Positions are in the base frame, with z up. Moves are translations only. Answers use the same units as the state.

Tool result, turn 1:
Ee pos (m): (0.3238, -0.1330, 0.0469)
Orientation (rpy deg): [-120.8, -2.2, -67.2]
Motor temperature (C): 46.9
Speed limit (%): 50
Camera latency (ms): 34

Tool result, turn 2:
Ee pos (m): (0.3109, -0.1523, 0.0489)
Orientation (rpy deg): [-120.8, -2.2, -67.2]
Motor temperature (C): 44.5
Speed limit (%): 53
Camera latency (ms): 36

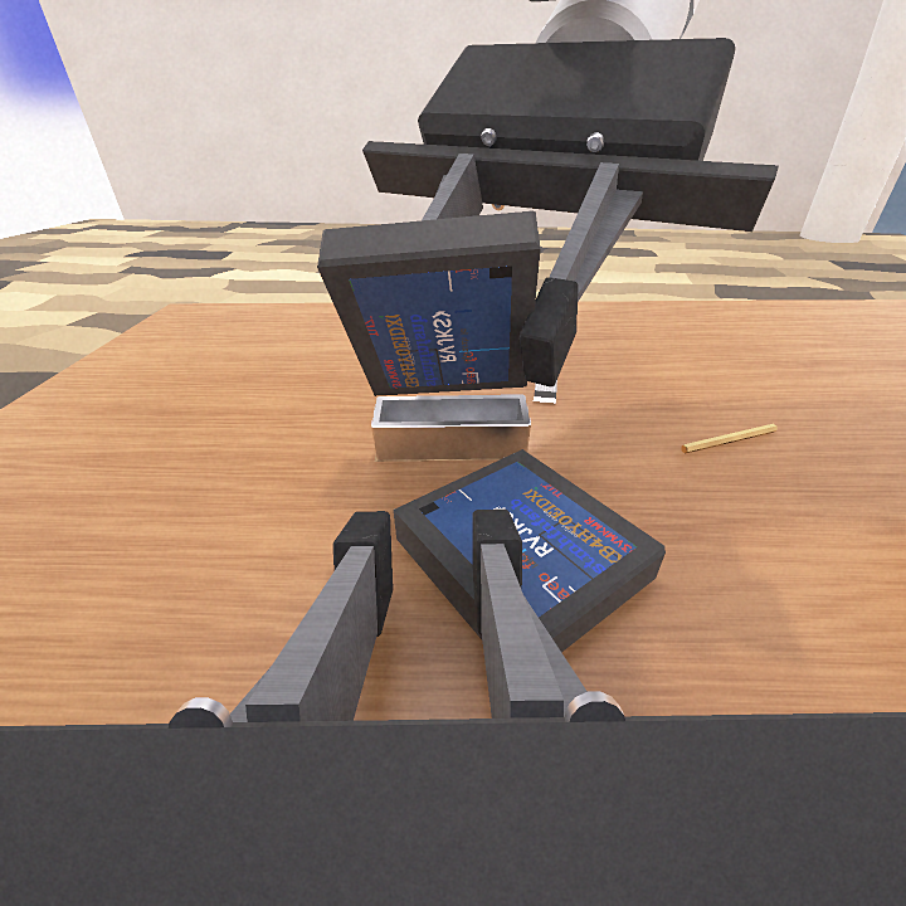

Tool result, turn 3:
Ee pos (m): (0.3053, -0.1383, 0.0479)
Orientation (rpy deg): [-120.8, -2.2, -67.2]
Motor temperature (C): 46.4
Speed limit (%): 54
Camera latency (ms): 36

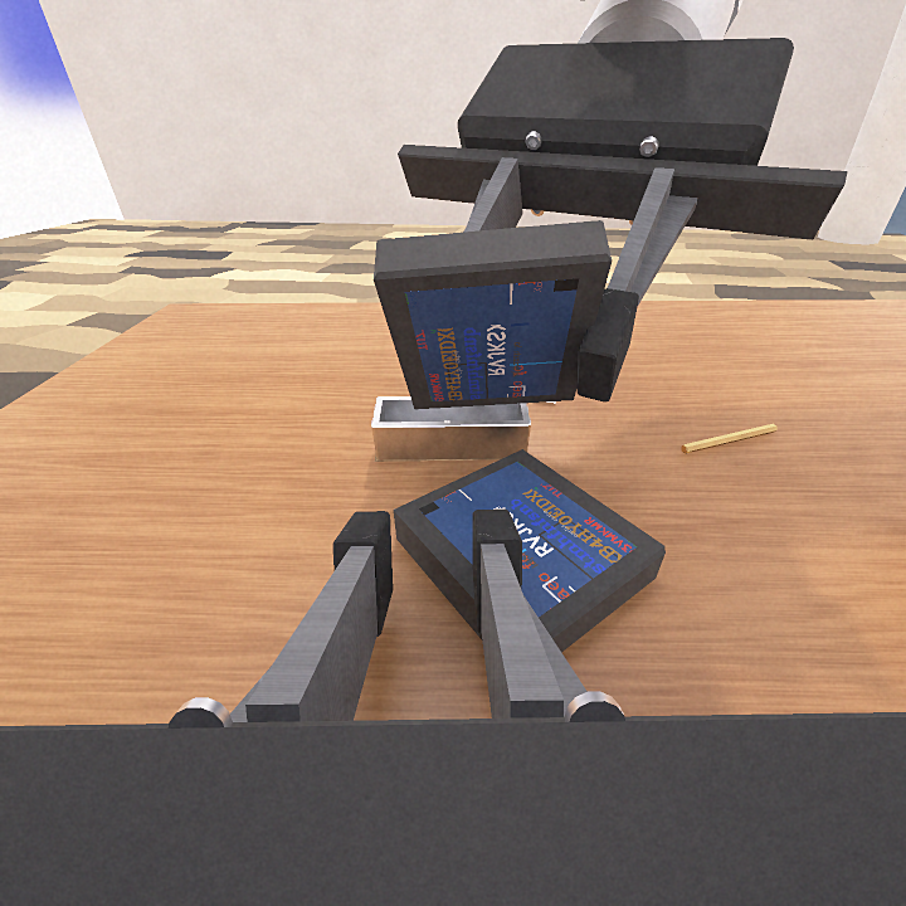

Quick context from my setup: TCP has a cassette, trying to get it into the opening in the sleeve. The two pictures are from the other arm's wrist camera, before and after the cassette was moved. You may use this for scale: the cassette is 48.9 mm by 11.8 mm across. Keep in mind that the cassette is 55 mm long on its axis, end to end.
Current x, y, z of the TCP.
(0.3053, -0.1383, 0.0479)

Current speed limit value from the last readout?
54%
